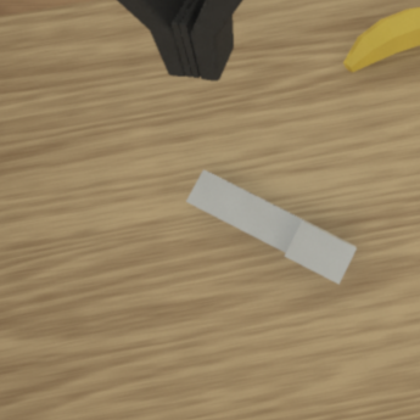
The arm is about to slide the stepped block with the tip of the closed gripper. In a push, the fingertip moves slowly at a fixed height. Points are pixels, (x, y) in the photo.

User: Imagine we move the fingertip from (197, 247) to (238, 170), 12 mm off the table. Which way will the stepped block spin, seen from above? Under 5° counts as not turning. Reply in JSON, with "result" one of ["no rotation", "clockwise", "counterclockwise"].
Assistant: {"result": "clockwise"}
